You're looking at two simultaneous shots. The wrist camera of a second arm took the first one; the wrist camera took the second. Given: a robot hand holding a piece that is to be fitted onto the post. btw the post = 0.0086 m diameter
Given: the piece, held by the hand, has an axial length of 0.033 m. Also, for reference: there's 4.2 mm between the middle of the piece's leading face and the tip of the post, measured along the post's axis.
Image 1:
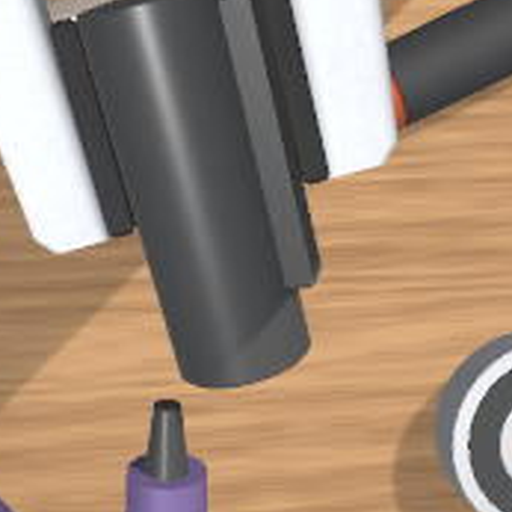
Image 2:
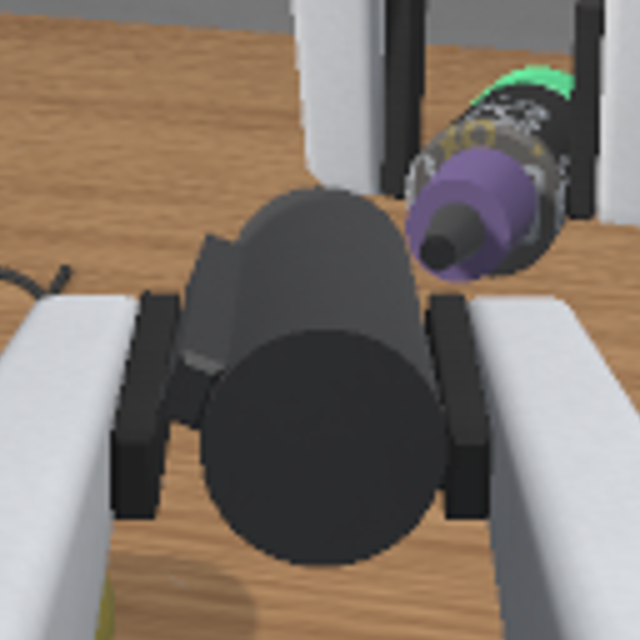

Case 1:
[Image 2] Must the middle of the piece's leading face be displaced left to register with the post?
no

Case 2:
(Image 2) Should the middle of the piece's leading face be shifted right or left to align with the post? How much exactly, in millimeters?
right, 7.3 mm

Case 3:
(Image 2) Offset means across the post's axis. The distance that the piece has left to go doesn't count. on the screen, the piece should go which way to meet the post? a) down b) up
b

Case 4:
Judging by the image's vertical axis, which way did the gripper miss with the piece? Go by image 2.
Down
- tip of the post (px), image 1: [167, 404]
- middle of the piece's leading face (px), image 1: [245, 358]
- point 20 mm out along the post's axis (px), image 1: [169, 194]
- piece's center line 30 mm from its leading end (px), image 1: [159, 33]
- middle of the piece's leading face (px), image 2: [320, 275]
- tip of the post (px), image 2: [437, 253]
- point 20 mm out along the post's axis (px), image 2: [368, 332]
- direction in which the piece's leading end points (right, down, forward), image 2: [-0.04, -0.11, 0.99]
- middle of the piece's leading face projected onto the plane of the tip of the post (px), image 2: [335, 260]
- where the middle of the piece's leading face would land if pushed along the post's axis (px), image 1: [243, 399]

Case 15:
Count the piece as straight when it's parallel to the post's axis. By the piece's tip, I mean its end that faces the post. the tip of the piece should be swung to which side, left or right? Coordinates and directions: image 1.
left

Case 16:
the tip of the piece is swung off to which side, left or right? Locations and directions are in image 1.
right

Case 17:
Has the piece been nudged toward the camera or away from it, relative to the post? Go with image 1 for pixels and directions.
Away from it

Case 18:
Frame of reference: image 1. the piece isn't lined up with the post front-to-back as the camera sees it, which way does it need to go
forward, toward the camera

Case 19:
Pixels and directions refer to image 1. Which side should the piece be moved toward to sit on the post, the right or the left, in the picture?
left

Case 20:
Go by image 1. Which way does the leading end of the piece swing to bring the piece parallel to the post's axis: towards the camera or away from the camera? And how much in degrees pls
towards, 1°
